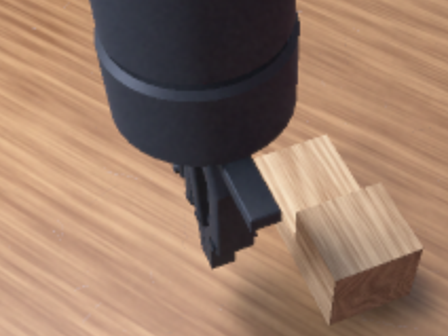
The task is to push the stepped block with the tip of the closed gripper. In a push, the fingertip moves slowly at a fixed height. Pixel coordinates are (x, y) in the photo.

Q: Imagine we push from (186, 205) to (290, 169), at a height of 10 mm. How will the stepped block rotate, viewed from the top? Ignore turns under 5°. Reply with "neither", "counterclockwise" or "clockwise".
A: clockwise
